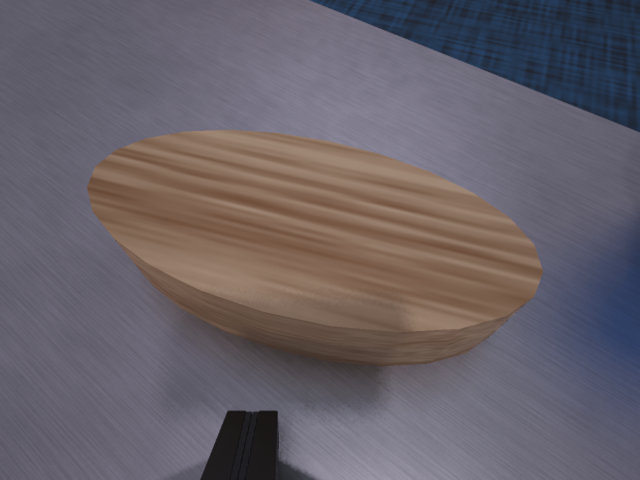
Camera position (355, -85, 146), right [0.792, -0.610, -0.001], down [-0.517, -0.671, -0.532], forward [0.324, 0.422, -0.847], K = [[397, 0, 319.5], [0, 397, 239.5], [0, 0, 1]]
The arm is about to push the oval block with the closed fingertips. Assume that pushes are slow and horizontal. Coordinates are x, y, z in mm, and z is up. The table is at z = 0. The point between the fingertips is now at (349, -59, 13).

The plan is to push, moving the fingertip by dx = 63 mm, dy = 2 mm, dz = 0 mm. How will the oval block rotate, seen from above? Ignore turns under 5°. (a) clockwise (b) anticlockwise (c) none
b

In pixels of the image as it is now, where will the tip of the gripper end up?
(398, 304)

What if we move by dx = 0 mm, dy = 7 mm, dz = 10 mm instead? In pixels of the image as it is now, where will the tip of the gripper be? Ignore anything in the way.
(235, 399)

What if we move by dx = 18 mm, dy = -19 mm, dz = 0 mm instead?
(337, 439)

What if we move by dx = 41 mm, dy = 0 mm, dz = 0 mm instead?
(355, 344)
